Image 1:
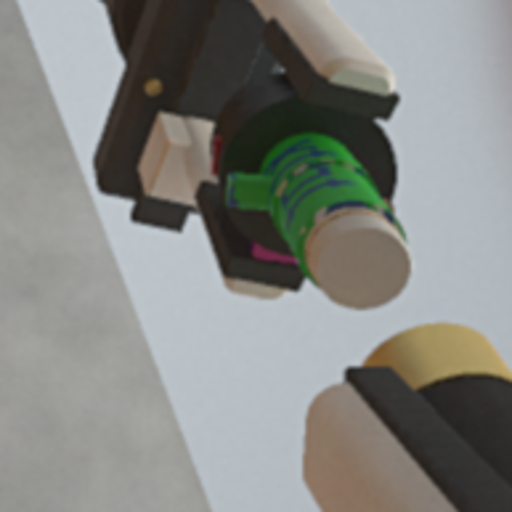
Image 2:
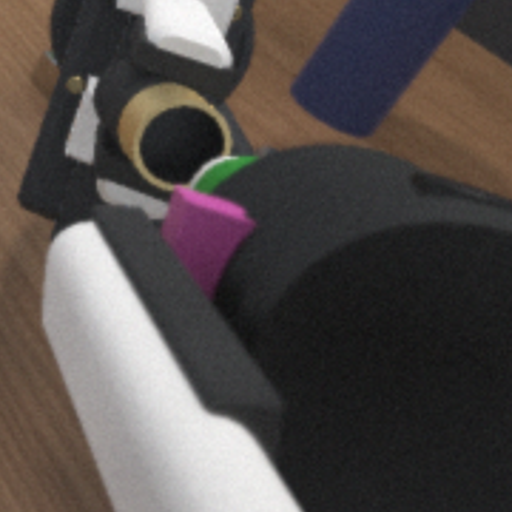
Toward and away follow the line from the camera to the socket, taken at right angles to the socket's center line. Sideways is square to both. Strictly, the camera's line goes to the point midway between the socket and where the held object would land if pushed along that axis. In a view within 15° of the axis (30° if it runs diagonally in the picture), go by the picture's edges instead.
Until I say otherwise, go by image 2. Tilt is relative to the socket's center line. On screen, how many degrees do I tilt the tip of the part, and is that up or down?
11°, up

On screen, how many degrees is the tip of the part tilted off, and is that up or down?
11°, down

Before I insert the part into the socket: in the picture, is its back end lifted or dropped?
Lifted

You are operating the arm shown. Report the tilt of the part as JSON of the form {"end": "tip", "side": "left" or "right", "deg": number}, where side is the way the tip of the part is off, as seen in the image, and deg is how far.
{"end": "tip", "side": "right", "deg": 10}
